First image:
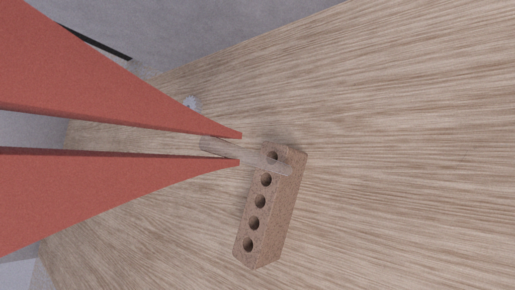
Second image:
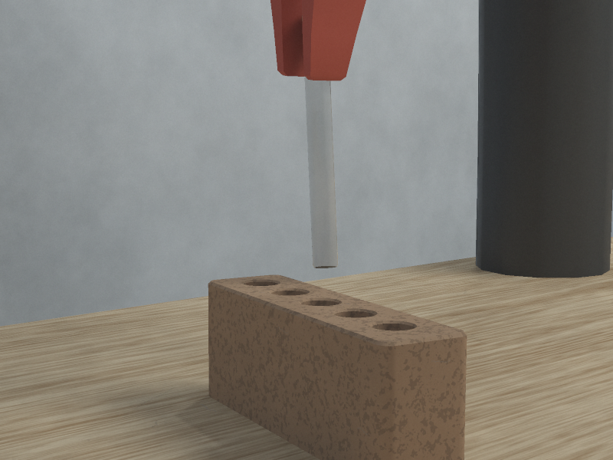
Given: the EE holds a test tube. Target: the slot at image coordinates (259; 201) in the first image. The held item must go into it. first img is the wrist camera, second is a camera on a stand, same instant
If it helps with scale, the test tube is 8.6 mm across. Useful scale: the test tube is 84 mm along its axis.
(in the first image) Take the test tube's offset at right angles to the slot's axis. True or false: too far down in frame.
False
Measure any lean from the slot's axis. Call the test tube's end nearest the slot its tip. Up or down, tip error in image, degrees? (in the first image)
Down 4°
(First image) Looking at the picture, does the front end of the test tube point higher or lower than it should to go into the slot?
lower
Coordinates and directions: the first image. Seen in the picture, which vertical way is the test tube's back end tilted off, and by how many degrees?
Up, 4°
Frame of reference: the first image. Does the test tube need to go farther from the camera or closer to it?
Farther from the camera, by 29.4 mm.
